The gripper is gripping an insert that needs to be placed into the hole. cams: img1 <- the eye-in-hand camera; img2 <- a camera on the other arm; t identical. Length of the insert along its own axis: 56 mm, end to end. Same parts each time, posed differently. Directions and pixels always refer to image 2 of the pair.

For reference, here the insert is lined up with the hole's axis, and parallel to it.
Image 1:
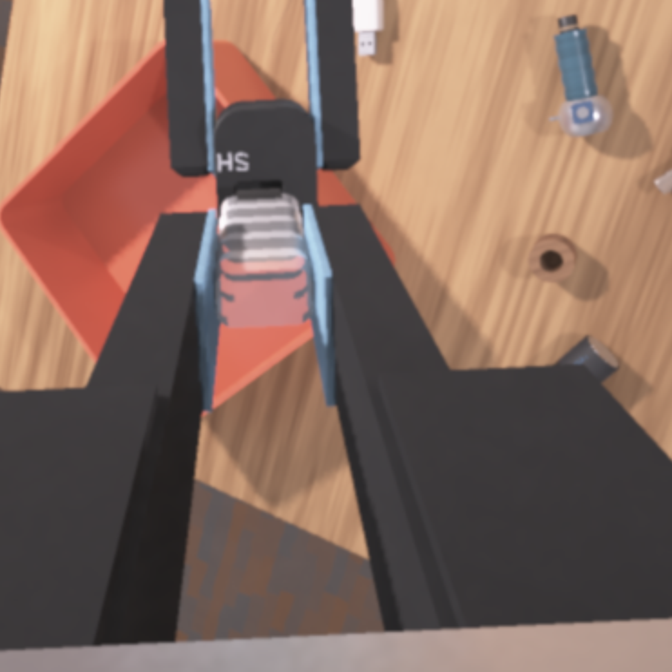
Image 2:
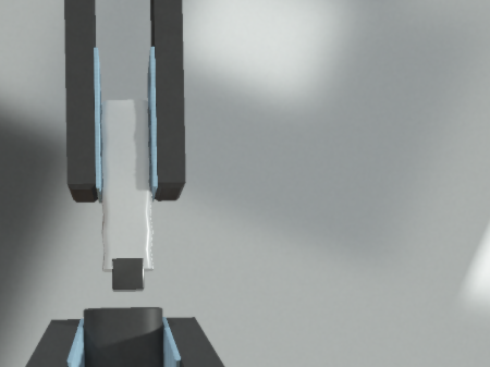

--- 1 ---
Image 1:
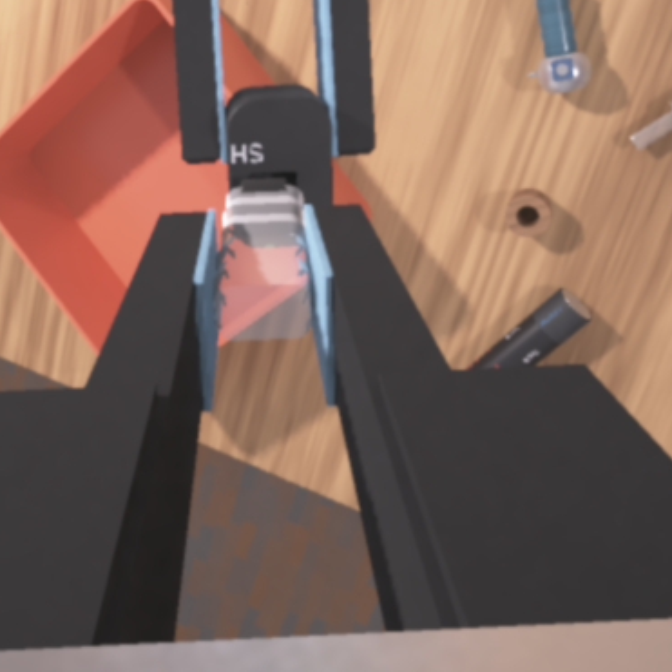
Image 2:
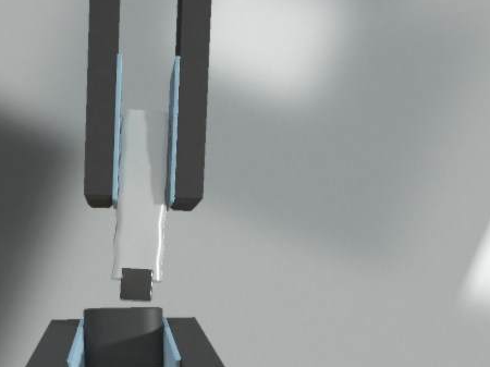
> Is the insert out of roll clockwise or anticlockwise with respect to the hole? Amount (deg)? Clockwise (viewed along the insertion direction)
0.0 deg

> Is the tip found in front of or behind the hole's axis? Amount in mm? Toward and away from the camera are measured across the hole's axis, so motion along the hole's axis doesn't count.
in front, 0.1 mm

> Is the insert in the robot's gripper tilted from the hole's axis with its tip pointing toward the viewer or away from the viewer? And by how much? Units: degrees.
toward, 0.2 deg

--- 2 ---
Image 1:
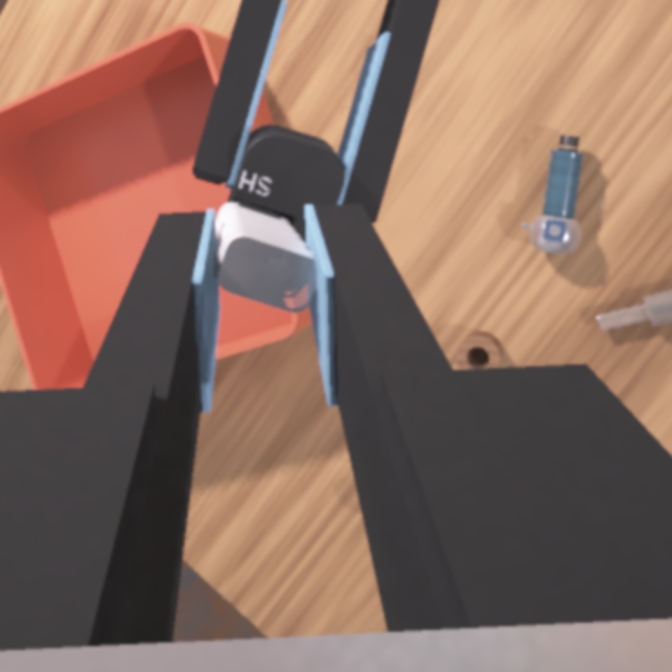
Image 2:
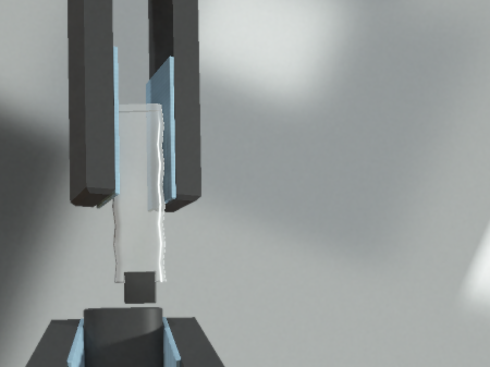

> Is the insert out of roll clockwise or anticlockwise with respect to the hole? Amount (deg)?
clockwise, 2.0 deg

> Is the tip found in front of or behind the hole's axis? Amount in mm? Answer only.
in front, 0.4 mm

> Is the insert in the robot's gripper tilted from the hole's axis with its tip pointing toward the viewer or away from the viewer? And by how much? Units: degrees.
away, 7.9 deg
